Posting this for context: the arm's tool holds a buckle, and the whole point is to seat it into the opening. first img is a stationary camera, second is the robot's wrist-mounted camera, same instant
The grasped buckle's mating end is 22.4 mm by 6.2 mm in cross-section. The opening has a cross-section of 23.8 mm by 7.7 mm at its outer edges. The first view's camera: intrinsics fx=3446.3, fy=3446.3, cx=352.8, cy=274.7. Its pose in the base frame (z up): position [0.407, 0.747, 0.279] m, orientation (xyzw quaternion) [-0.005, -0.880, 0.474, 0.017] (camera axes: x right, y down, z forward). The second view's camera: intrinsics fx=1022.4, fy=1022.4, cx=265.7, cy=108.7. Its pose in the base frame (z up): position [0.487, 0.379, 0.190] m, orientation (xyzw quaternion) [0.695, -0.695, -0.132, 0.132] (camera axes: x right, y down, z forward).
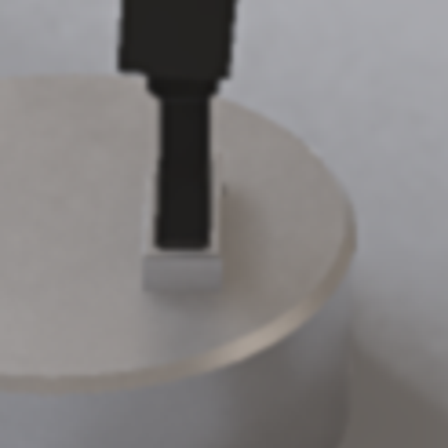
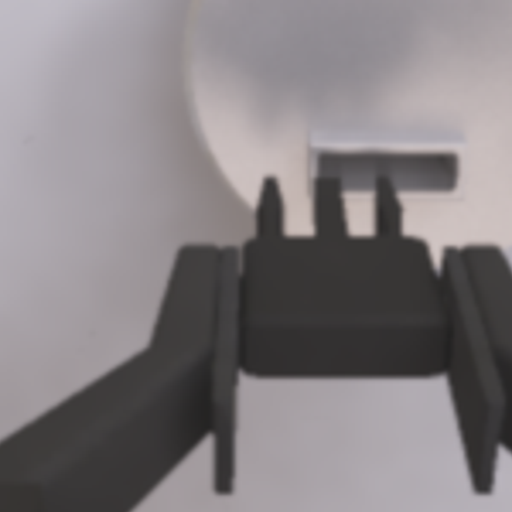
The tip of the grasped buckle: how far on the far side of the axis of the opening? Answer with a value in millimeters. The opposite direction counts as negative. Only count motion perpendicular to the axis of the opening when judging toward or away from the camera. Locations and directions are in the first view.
-11

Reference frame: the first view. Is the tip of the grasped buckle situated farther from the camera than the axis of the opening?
no
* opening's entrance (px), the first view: [183, 202]
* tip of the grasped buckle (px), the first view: [185, 198]
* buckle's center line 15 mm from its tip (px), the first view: [185, 98]
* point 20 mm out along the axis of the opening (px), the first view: [183, 71]
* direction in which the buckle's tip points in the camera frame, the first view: [-0.02, 0.83, 0.55]
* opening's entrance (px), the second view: [387, 172]
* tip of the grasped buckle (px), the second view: [326, 193]
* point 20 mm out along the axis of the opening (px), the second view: [402, 229]
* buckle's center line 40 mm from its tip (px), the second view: [343, 335]
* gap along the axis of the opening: 7 mm
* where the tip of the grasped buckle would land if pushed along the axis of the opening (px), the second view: [323, 174]
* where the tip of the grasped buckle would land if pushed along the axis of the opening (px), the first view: [185, 245]
